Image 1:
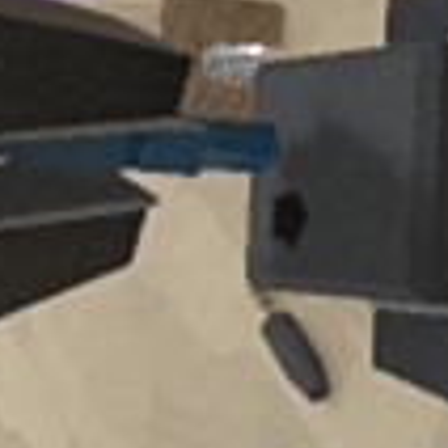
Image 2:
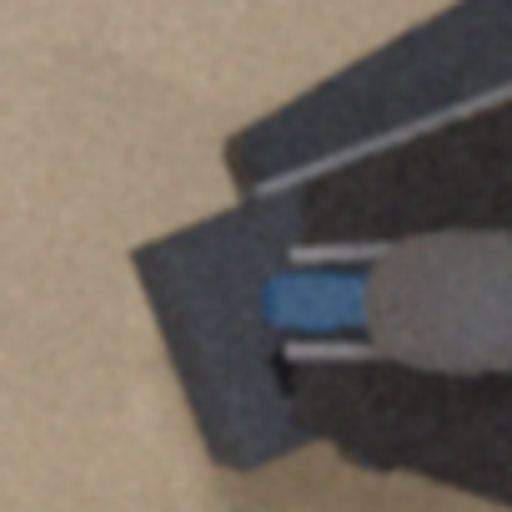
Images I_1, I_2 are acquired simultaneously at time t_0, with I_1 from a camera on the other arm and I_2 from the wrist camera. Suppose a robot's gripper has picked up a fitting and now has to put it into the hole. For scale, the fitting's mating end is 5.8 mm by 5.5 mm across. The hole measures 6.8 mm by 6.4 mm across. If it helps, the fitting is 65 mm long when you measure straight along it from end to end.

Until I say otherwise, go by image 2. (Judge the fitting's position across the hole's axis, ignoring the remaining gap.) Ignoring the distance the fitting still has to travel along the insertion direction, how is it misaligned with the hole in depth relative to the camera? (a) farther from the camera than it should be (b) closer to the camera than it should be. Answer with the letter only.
b
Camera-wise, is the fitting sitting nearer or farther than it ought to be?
nearer
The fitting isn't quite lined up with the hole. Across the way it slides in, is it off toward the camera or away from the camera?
toward
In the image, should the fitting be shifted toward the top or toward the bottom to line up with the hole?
Toward the bottom
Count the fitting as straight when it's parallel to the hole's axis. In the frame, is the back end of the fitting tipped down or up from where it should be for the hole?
down
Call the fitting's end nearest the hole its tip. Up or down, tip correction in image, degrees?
Down 2°
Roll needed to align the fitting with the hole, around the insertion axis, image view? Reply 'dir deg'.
ccw 21
